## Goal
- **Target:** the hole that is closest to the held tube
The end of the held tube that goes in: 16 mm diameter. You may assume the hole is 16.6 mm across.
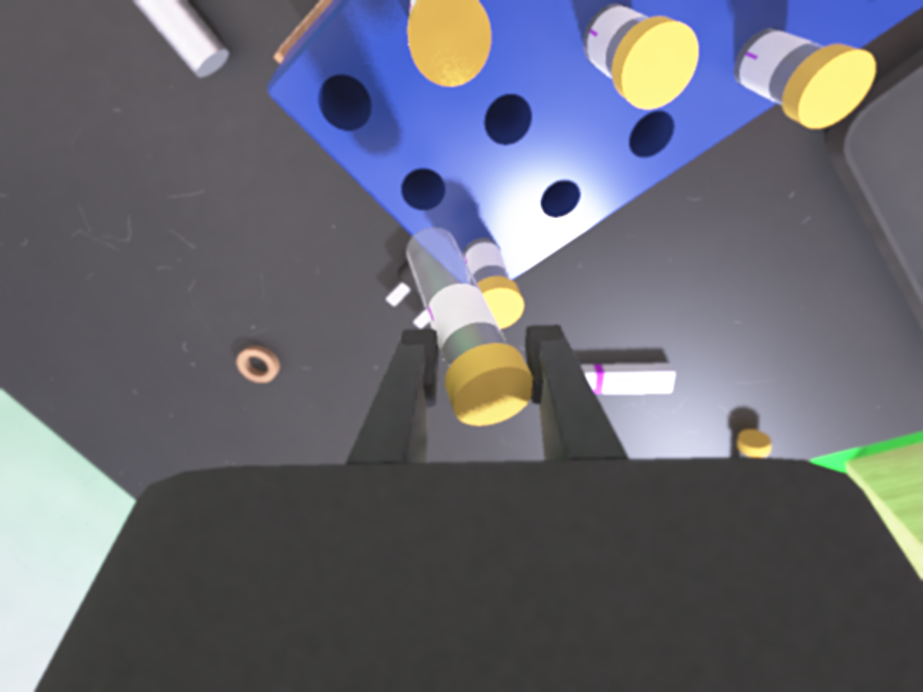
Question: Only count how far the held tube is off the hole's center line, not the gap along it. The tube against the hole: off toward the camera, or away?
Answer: away
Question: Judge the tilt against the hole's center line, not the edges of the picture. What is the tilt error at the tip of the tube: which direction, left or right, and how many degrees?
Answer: Left, 9°
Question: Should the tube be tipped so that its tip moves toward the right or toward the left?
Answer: Its tip should move toward the right.
